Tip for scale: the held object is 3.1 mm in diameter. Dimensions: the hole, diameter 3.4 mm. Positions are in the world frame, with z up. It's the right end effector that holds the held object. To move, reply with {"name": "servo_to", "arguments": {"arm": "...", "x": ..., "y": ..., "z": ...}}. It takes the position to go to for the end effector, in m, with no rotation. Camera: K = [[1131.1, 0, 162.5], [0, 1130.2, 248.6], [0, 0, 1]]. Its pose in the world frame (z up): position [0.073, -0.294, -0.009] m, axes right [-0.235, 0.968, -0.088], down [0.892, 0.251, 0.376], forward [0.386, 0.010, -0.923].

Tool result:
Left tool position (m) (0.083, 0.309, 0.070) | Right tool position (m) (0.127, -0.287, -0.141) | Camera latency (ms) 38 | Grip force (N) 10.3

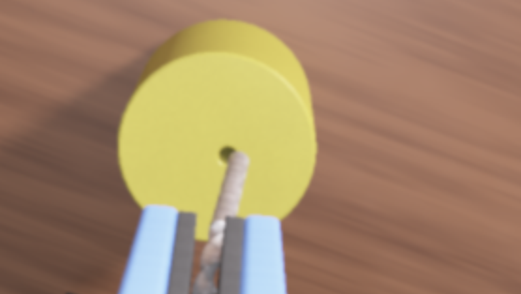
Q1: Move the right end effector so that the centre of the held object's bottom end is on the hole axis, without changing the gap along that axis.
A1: {"name": "servo_to", "arguments": {"arm": "right", "x": 0.136, "y": -0.287, "z": -0.141}}
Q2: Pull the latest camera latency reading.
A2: 38 ms
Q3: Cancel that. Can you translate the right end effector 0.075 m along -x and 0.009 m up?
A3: {"name": "servo_to", "arguments": {"arm": "right", "x": 0.052, "y": -0.287, "z": -0.132}}
